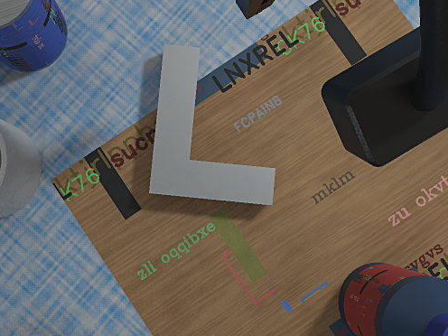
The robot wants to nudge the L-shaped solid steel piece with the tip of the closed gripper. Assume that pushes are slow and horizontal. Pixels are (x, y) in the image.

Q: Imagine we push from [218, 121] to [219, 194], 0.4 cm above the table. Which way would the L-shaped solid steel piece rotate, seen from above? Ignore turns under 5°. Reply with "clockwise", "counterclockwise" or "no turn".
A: clockwise
